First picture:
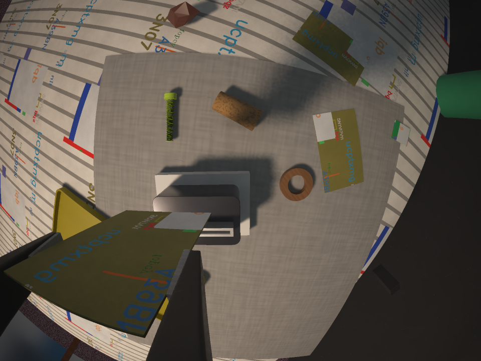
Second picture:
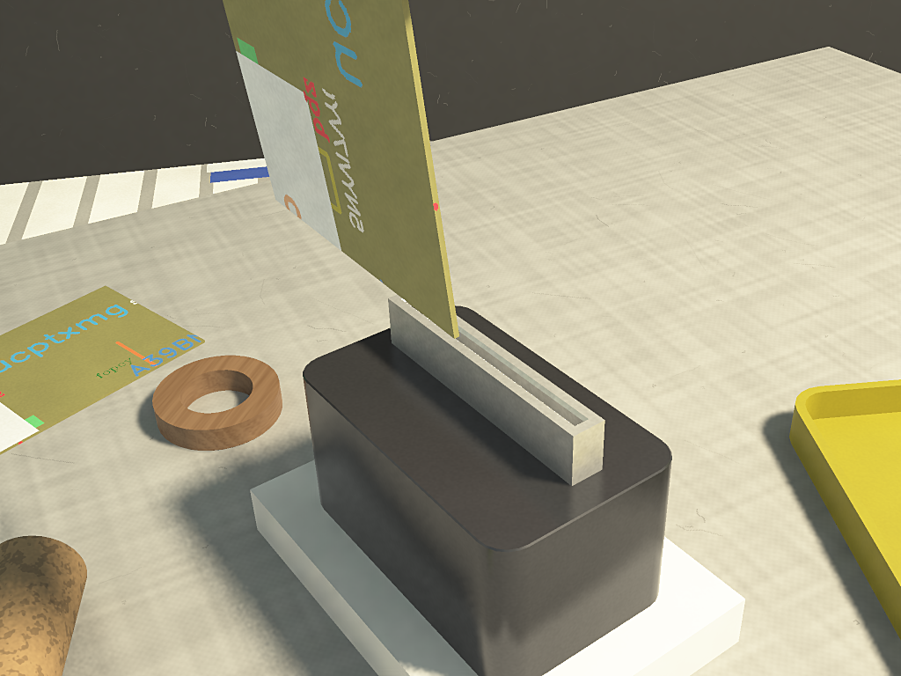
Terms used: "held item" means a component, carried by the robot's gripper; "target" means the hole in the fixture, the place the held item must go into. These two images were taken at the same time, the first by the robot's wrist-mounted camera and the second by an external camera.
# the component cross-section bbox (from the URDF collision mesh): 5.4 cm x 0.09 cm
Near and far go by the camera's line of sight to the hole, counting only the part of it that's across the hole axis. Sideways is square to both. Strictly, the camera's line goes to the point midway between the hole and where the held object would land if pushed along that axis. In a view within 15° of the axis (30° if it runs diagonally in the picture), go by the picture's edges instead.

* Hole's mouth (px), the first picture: [194, 232]
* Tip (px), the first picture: [165, 212]
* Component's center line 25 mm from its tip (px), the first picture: [147, 225]
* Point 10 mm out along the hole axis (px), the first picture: [192, 238]
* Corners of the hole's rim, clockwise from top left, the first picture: [161, 230], [229, 231], [229, 233], [162, 232]
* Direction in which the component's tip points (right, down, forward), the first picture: [0.01, -0.10, 0.99]
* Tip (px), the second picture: [358, 261]
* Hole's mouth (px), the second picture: [486, 353]
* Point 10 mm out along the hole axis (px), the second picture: [485, 311]
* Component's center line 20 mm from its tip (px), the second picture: [334, 153]
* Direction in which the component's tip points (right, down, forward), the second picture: [0.12, 0.77, 0.63]
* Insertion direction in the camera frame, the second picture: [0.04, 0.83, 0.55]
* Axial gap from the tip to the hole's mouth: 36 mm
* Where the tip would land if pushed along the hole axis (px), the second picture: [375, 435]
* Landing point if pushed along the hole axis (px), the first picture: [180, 194]
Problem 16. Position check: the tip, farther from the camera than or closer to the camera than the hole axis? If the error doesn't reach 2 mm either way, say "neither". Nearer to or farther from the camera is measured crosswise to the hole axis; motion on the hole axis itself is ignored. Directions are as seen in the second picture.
Closer
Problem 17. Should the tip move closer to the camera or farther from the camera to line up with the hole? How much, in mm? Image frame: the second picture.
24 mm farther
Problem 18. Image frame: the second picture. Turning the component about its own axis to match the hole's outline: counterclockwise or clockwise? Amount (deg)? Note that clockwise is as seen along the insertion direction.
0°
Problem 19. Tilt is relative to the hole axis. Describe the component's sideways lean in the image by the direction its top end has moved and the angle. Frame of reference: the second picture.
Left, 5°
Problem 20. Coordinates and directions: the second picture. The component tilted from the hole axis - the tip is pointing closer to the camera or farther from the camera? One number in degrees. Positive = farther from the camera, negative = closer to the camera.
6
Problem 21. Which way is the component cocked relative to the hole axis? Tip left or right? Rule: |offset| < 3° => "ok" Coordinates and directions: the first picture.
Right
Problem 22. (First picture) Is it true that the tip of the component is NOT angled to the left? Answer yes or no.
yes
